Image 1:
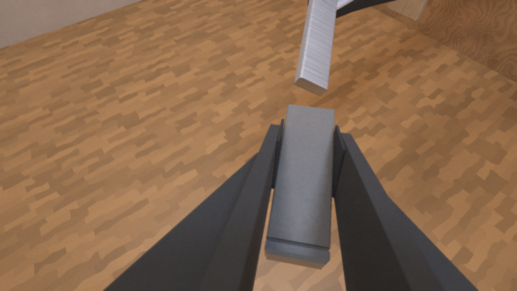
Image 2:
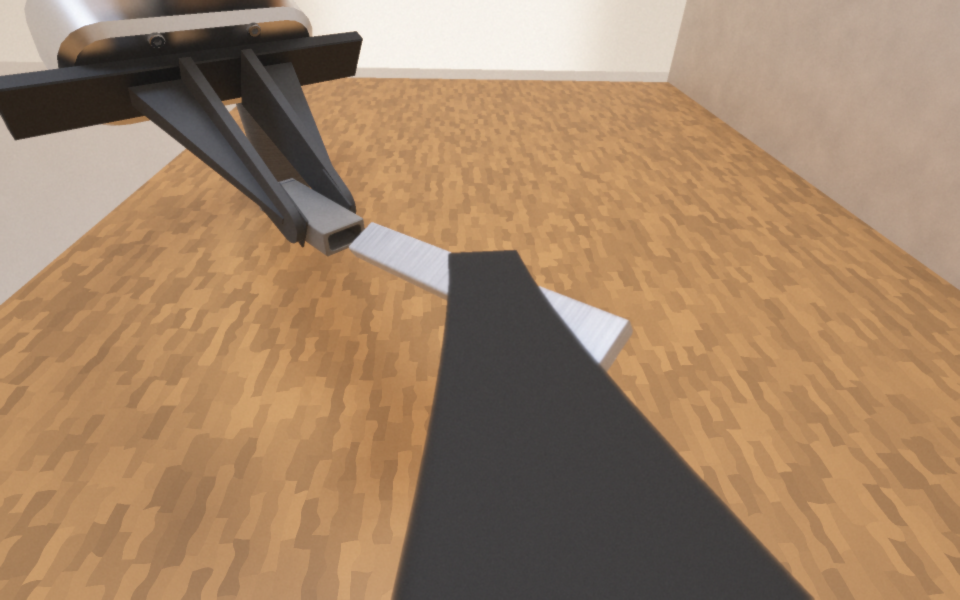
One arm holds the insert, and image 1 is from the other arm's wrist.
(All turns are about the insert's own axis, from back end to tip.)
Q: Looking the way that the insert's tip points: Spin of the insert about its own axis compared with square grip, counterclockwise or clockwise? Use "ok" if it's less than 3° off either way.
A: counterclockwise

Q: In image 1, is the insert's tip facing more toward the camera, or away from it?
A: toward

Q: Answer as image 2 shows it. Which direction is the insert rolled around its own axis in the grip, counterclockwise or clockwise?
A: counterclockwise

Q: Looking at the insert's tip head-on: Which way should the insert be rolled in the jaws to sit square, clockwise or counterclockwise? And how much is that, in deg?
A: counterclockwise, 27°

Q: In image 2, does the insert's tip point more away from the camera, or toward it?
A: away

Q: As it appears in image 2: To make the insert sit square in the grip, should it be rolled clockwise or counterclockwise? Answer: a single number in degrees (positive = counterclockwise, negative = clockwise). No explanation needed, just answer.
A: -27
